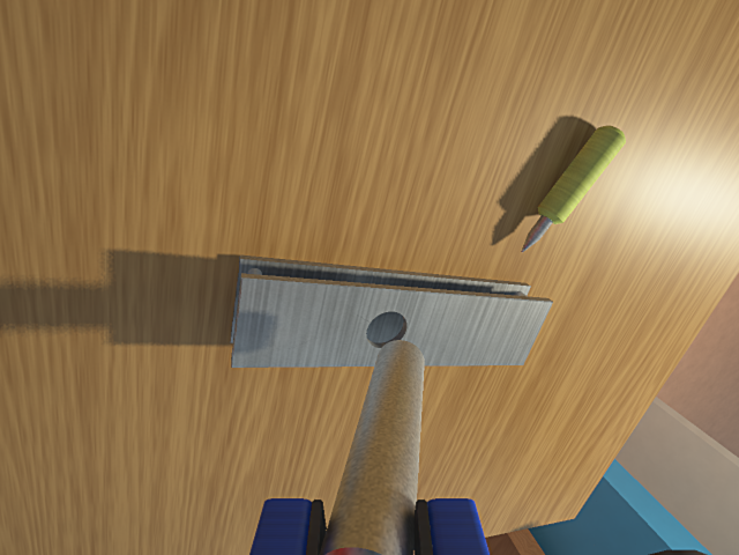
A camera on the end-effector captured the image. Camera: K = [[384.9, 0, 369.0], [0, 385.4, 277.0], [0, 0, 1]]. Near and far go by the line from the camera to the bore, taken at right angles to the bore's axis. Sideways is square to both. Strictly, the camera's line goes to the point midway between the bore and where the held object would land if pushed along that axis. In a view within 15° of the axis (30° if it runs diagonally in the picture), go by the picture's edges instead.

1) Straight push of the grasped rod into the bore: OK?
No. Tilt the grasped rod's tail end 19° right and 22° to the far side, pivoting on its tip. Move the grasped rod 1.1 mm right and 2.6 mm to the far side. Then guide it straight in.
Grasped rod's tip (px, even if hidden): (401, 358)
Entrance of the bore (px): (386, 330)
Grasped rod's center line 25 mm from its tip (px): (393, 402)
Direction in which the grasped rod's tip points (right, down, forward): [0.16, -0.30, 0.94]
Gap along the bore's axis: 19.5 mm
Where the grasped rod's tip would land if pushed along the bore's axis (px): (381, 327)
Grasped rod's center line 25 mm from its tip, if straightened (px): (434, 412)
